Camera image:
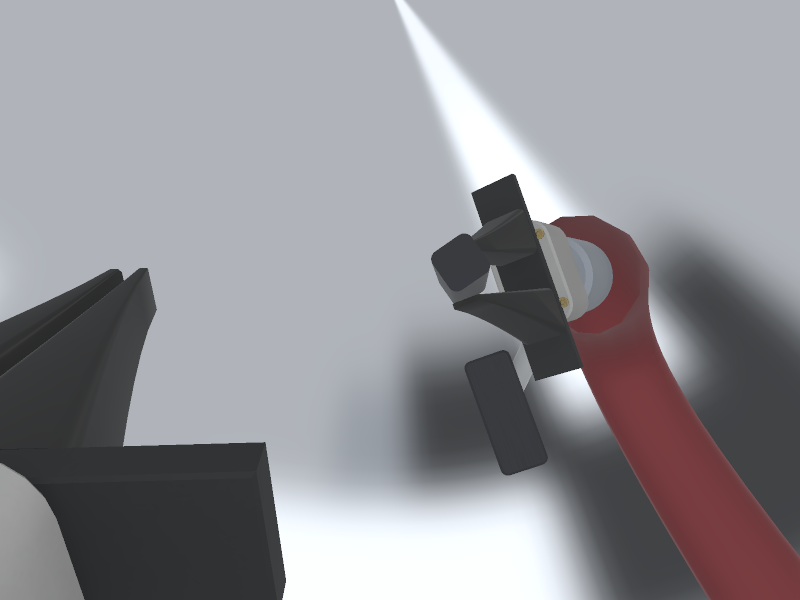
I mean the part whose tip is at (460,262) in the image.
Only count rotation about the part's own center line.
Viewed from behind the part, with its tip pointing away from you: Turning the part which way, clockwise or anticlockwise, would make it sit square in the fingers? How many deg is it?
17 deg anticlockwise
